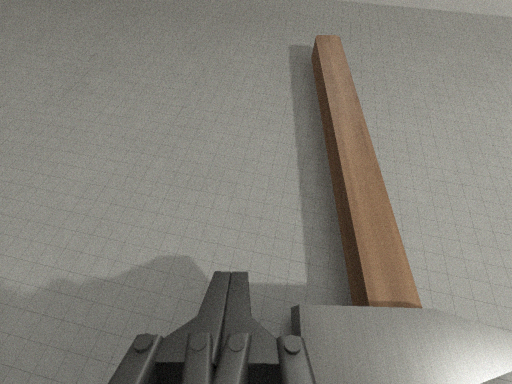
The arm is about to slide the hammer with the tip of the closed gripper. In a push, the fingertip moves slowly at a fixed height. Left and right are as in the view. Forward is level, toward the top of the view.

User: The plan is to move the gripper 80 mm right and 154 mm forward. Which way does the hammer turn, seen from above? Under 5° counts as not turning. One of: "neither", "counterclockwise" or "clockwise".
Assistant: clockwise

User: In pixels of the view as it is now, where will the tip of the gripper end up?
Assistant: (346, 74)

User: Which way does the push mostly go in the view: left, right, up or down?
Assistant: up

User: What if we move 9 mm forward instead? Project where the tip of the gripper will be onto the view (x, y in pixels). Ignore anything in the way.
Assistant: (233, 270)
